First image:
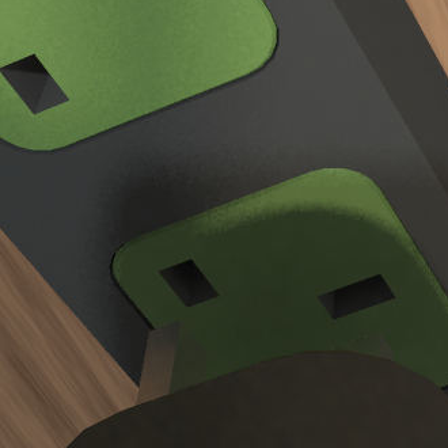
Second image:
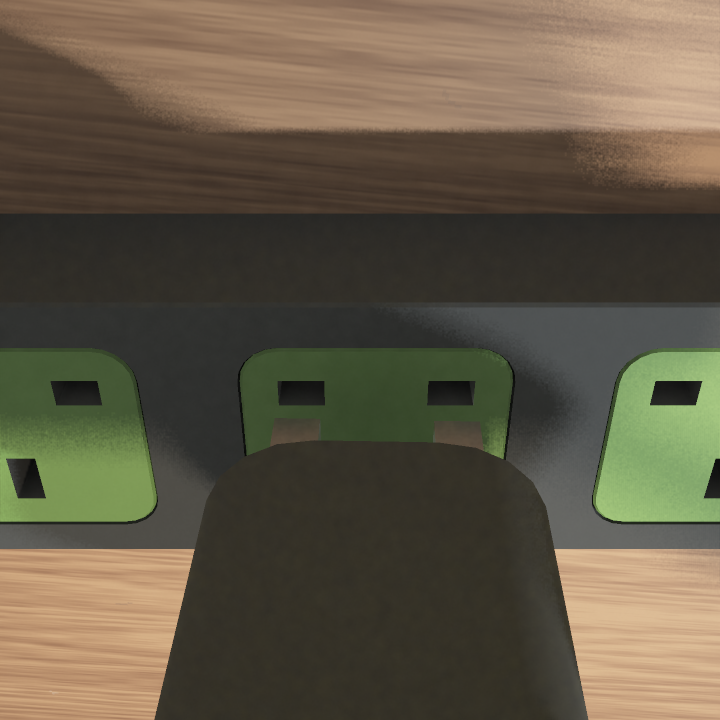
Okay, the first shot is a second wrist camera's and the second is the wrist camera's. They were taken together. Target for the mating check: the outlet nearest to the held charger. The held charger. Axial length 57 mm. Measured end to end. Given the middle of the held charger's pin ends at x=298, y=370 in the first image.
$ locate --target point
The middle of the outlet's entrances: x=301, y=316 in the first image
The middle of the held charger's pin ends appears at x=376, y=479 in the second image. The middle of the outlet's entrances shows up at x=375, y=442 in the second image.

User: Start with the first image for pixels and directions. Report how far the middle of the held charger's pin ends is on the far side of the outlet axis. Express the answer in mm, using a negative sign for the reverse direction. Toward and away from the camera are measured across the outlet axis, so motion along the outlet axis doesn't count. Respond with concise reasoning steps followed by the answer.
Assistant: The first image: leading end at x=298, y=370, outlet at x=301, y=316
The second image: leading end at x=376, y=479, outlet at x=375, y=442
Let g be the gap along the axis, d the offset away from the first image's camera, and s the offset to the right in the first image
s ≈ 0.0 mm
In the first image it looks 6.0 mm out along the axis: 0.73 g + 0.68 d = 6.0
In the second image it looks 5.3 mm out along the axis: 0.65 g - 0.39 d + 0.65 s = 5.3
Solving: g = 8.2 mm, d = 0.0 mm
So: 0.0
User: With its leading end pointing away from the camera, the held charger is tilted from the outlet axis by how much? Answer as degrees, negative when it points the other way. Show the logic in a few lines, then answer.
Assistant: If it were straight, the held charger would be seen about 50° from end-on
It's seen about 51° from end-on
Its rear end leans 51 - 50 = 1° farther from the camera, so its leading end points closer to the camera
So: -1
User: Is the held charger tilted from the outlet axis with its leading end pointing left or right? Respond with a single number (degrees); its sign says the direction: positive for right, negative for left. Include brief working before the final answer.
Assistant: Leading end at x=298, y=370
10 mm back along its center line: x=294, y=444
If it were straight, that would be at x=293, y=442
The difference has a component of 1.1 px right
At about 9.08 px/mm, that's 1.1 / 9.08 = 0.1 mm
Its rear end leans asin(0.1 / 10) = 1° that way, so its leading end points left
So: -1
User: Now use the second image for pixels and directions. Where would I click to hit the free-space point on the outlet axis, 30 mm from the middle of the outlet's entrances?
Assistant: x=378, y=597
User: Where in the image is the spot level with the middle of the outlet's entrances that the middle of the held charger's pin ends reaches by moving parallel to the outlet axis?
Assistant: x=375, y=442
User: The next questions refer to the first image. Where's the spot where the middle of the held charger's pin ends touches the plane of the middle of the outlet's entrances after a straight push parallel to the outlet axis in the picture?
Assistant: x=301, y=316
